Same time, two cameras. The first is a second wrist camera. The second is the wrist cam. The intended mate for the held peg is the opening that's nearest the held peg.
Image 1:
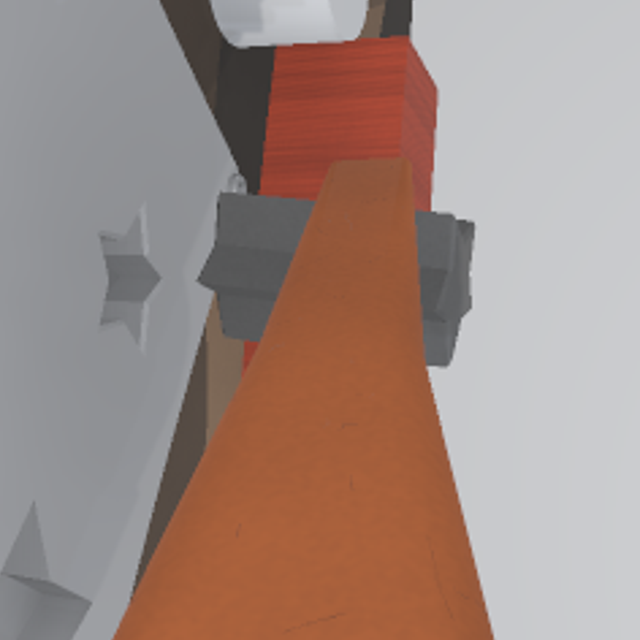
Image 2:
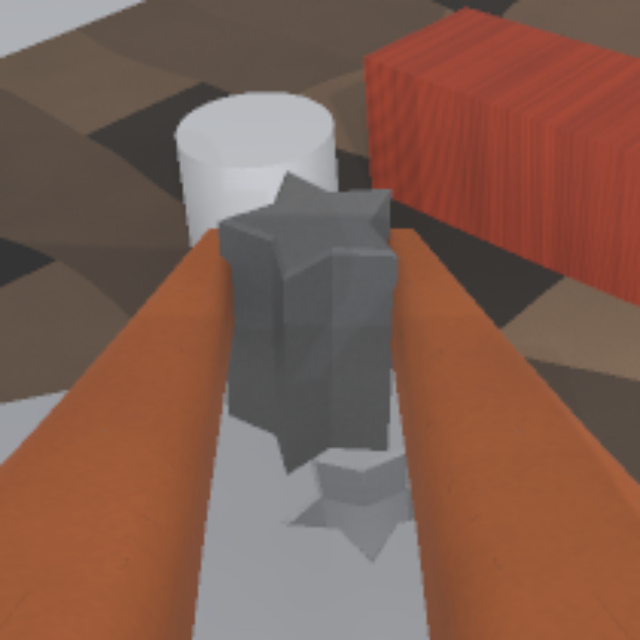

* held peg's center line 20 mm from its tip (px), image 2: [315, 298]
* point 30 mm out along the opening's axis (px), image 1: [329, 282]
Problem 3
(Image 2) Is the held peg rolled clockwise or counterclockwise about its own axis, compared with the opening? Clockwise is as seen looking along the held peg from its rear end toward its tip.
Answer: clockwise
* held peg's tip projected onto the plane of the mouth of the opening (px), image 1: [115, 257]
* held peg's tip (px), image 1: [229, 258]
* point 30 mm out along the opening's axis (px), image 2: [352, 327]
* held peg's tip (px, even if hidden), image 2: [315, 418]
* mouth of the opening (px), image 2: [365, 497]
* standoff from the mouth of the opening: 18 mm
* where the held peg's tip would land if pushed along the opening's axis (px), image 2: [324, 512]
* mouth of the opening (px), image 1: [131, 279]
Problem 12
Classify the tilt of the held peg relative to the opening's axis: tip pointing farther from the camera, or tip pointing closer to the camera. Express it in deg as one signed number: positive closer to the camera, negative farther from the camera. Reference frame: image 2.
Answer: -3.9
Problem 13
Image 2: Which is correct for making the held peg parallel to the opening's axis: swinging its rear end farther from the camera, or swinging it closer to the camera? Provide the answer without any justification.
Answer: farther
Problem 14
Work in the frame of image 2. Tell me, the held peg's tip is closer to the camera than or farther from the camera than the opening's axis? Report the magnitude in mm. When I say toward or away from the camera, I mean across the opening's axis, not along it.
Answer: 2 mm closer
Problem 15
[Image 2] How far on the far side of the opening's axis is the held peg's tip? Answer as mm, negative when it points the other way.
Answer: -2
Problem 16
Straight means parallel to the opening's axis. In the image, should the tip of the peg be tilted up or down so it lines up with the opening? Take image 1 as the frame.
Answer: down
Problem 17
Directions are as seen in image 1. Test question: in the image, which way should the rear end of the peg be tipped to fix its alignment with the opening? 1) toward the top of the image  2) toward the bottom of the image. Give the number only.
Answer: 1
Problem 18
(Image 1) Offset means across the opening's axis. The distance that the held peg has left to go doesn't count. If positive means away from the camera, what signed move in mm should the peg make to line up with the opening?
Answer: +5 mm
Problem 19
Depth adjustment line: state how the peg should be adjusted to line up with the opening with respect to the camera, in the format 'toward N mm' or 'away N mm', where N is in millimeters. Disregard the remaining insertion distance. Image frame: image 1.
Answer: away 5 mm
